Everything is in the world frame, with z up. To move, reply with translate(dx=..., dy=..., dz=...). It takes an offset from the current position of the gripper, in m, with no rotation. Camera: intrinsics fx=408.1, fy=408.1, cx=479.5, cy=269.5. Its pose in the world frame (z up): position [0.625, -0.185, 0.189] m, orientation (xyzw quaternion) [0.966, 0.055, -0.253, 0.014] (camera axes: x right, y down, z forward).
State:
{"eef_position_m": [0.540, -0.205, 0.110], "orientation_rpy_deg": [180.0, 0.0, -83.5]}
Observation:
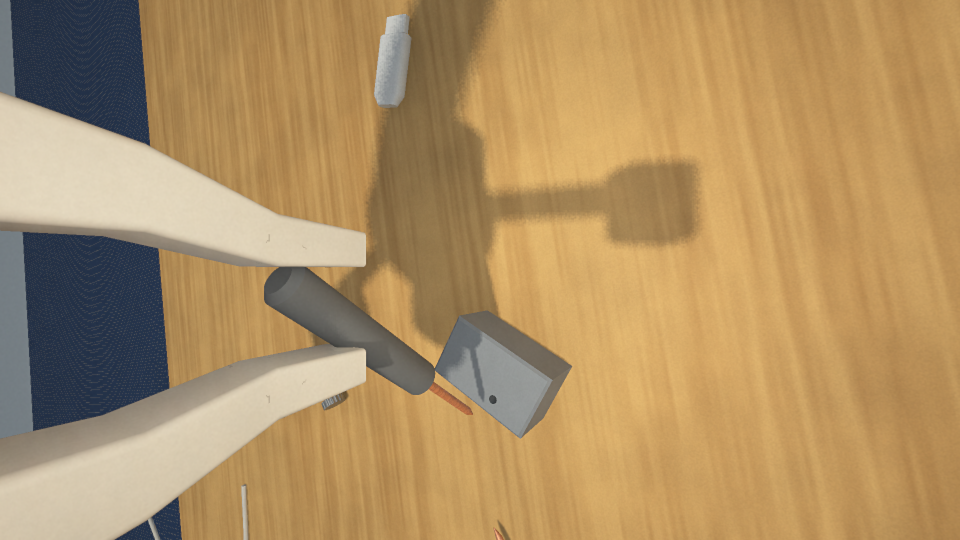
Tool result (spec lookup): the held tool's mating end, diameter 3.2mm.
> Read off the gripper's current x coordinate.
0.540 m
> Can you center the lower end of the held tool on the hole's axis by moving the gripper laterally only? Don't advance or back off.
translate(dx=0.002, dy=0.003, dz=0.000)
